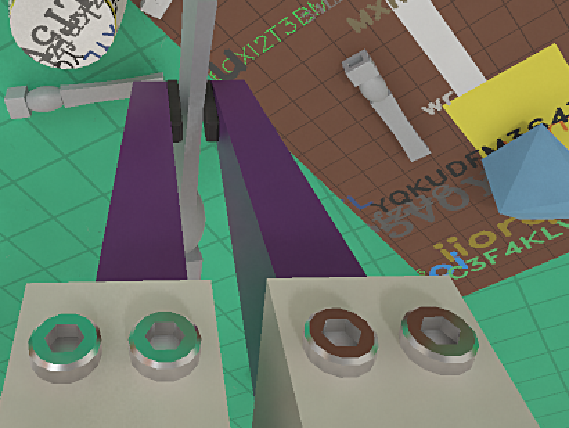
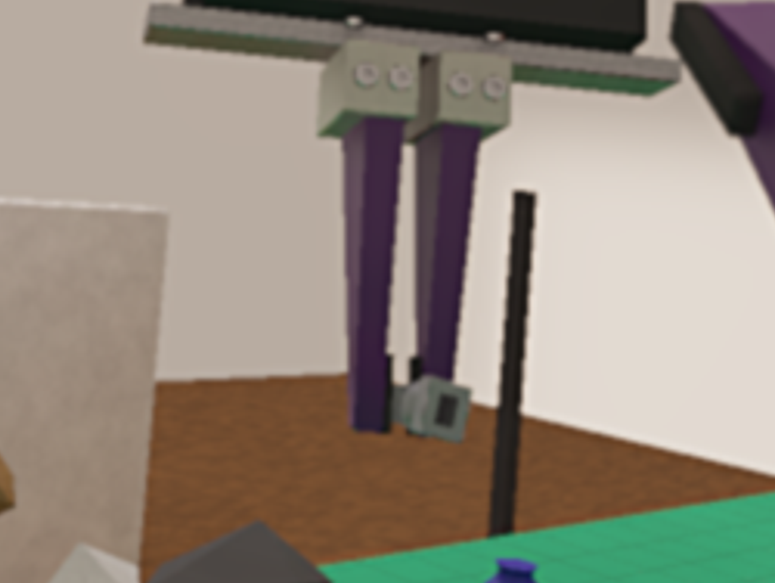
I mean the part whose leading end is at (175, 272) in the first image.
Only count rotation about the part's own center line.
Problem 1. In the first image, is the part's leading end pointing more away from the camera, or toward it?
away

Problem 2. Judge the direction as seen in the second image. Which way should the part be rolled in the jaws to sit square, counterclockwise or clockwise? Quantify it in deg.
counterclockwise, 10 deg

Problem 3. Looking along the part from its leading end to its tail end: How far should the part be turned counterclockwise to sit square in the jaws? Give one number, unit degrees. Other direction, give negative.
10

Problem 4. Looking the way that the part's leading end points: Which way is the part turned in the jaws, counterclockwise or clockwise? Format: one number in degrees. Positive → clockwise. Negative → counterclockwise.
-10

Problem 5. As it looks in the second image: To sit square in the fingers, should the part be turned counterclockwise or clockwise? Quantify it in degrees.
counterclockwise, 10 deg
